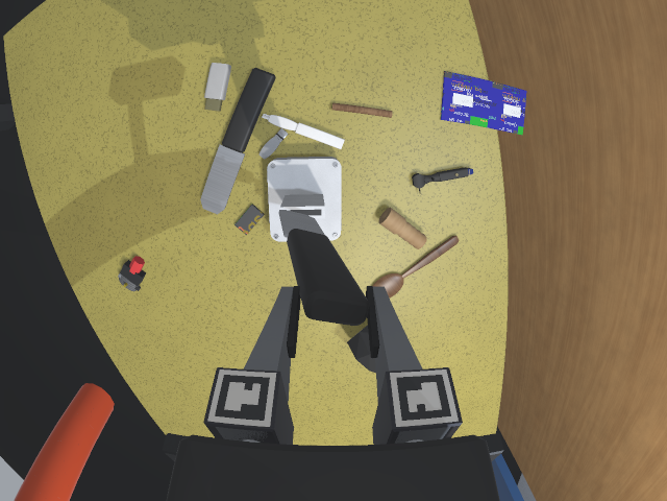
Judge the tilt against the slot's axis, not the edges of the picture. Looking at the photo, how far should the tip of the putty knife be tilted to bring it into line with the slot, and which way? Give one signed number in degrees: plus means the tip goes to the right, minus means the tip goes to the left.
9°
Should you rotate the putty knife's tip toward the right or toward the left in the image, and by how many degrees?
Toward the right, 9°
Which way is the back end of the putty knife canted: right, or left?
It's canted right.
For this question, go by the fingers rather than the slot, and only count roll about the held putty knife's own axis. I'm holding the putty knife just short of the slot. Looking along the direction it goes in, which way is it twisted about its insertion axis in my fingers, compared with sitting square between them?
Clockwise
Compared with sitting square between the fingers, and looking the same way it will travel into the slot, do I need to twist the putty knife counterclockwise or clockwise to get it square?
counterclockwise
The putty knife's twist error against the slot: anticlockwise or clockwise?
The twist error is clockwise.
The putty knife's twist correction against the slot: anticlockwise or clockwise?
The twist correction is anticlockwise.
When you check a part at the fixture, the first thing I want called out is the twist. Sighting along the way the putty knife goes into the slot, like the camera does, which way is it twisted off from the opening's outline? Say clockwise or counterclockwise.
clockwise
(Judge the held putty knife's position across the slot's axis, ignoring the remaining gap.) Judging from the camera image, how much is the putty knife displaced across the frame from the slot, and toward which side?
4.8 mm toward the left
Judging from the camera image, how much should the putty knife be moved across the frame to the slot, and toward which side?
4.8 mm toward the right
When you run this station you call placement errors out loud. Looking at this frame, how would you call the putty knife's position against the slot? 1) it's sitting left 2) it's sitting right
1
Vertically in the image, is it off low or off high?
High
